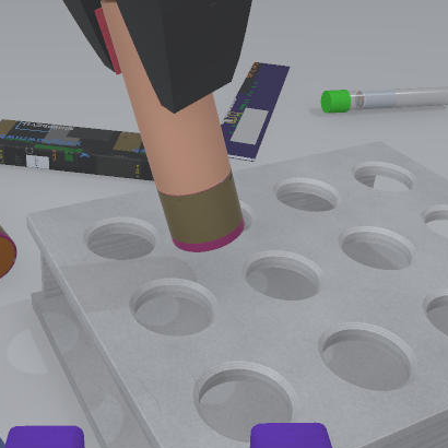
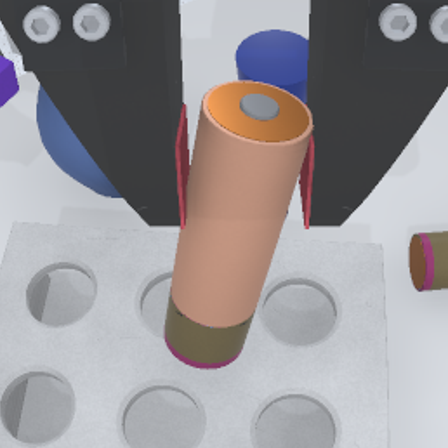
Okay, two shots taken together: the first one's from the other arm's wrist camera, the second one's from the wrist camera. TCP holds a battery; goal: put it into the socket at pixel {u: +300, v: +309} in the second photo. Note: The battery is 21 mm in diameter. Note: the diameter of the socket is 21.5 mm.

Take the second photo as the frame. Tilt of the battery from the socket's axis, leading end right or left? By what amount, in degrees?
left, 10 degrees

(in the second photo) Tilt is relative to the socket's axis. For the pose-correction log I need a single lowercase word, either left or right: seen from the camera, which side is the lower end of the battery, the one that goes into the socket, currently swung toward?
left

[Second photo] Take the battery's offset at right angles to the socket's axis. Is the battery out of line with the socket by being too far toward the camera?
Yes

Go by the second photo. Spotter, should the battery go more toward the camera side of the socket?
No

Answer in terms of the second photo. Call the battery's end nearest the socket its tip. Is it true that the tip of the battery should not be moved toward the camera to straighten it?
Yes
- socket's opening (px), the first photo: (121, 237)
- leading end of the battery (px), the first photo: (208, 231)
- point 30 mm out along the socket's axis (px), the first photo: (123, 151)
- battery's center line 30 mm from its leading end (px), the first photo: (182, 137)
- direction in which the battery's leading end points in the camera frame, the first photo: [0.26, 0.87, 0.41]
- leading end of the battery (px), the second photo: (204, 336)
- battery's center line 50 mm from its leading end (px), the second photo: (238, 191)
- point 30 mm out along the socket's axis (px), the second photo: (309, 258)
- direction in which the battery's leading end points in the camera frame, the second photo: [-0.19, 0.75, 0.64]
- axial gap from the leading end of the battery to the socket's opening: 0.013 m
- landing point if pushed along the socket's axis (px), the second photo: (206, 354)
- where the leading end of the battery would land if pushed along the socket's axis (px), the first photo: (205, 270)

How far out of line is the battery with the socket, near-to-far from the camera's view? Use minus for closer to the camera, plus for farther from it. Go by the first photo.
-15 mm
